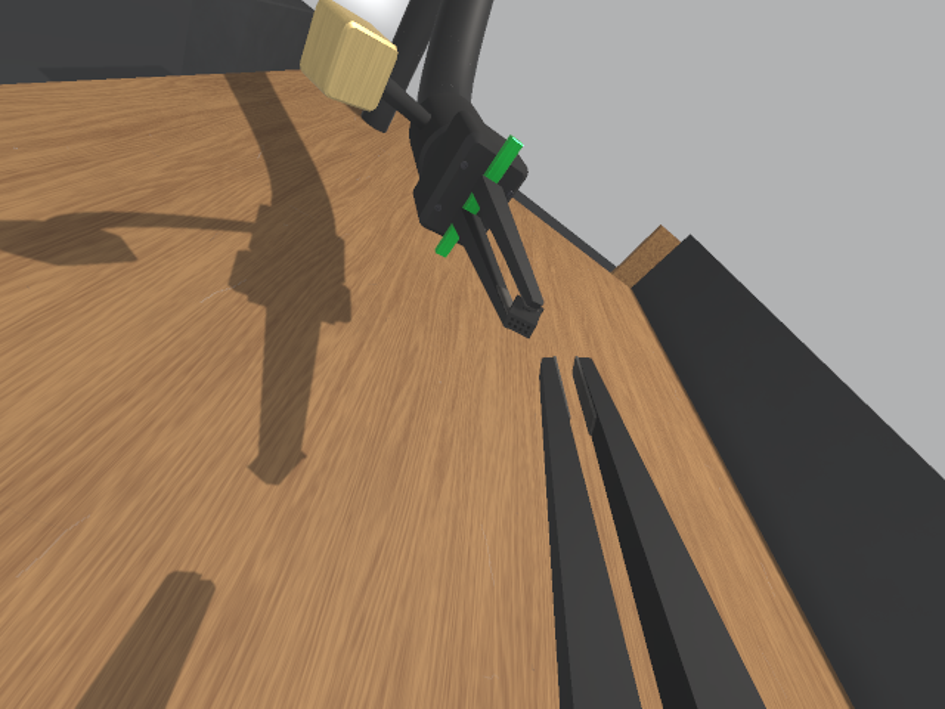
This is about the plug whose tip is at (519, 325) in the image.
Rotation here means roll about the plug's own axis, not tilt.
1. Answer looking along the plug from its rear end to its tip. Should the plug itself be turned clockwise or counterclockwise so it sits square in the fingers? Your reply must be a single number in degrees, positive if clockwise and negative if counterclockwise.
-13

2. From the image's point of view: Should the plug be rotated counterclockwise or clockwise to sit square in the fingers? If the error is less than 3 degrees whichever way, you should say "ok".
clockwise
